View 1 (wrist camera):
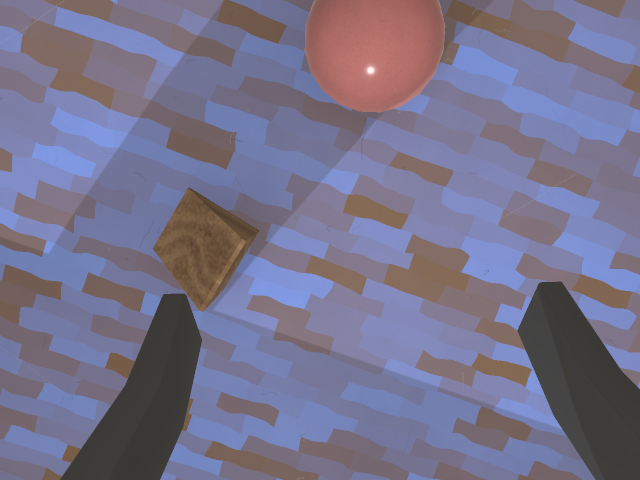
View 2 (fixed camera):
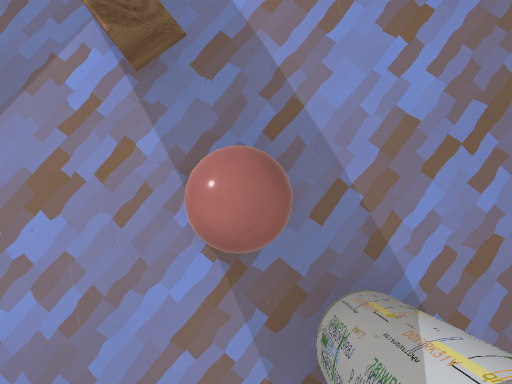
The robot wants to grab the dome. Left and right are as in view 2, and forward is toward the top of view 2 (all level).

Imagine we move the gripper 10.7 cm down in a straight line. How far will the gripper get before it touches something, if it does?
About 7.2 cm
